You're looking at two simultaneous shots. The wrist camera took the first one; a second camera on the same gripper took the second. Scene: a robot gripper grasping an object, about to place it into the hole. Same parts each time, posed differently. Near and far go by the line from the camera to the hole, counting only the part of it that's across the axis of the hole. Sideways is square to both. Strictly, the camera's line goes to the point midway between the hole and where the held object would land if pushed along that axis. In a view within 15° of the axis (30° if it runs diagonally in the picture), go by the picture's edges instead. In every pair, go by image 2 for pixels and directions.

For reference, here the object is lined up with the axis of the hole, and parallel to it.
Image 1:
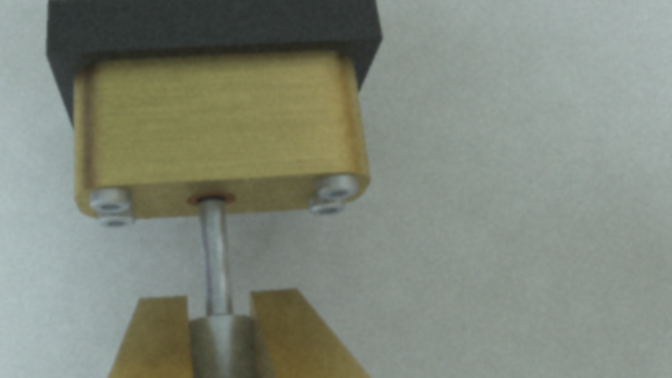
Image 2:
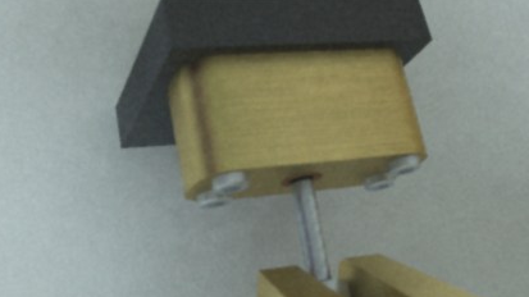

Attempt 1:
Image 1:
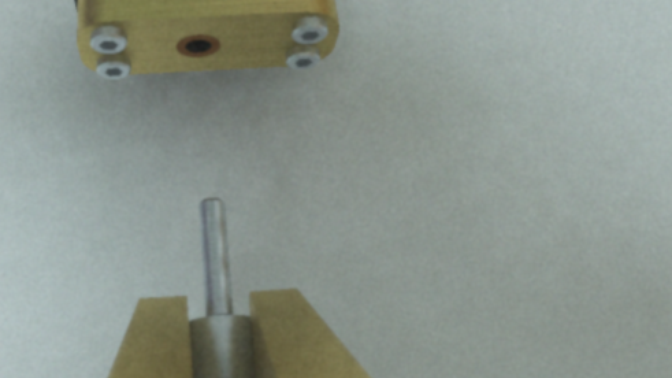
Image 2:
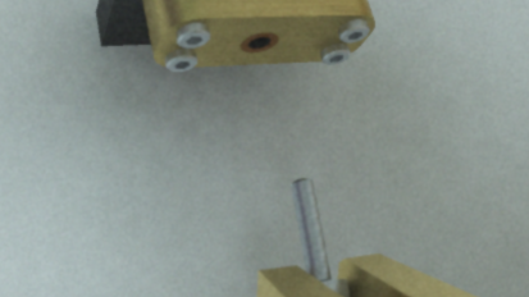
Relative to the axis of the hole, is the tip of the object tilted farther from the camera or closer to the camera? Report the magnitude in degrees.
Closer, 2°

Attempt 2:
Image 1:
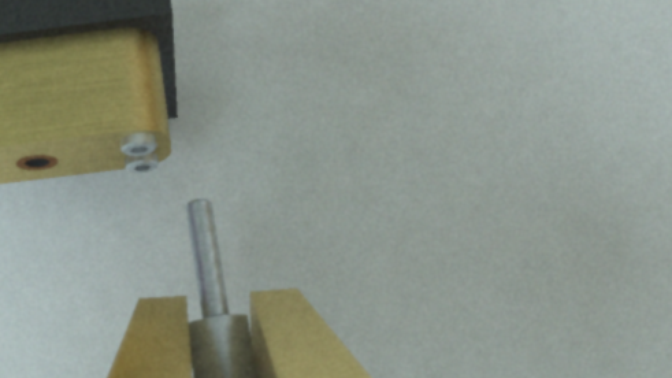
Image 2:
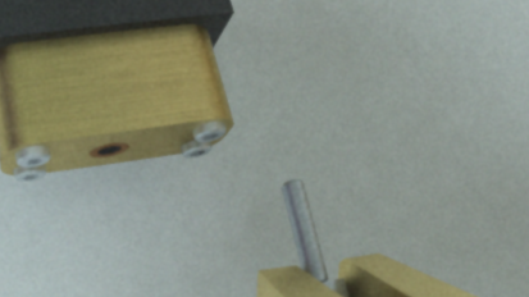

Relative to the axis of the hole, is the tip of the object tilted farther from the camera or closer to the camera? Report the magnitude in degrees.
Closer, 1°

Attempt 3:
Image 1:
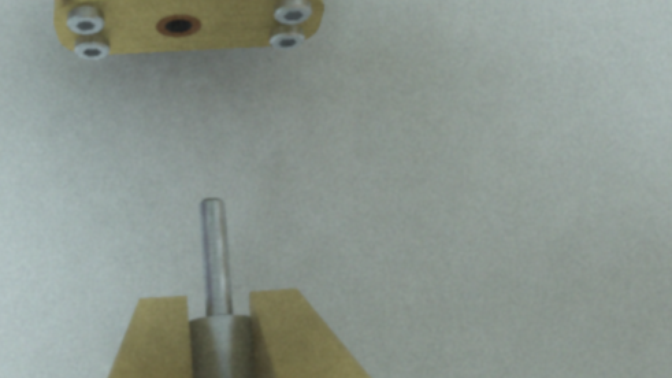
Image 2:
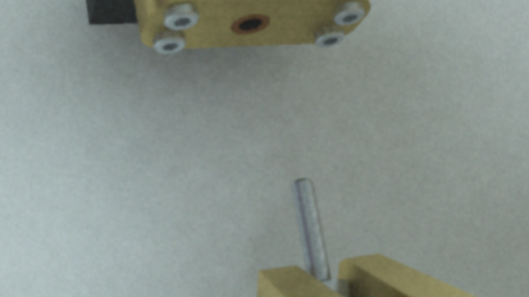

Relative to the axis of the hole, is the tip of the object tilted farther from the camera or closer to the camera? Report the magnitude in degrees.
0°
